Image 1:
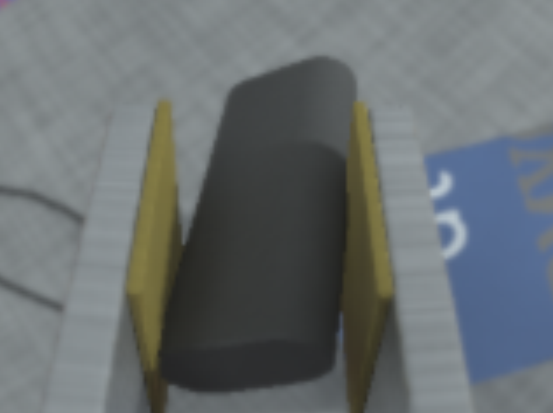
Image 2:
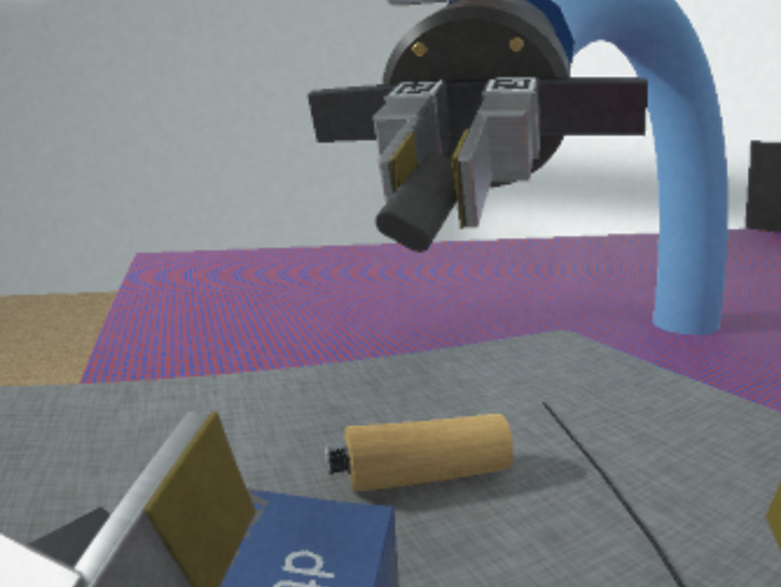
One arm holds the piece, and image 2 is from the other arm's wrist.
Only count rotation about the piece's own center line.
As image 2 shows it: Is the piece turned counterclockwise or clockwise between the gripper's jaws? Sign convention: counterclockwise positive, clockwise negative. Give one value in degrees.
-29
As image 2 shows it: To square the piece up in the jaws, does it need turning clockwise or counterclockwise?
Counterclockwise
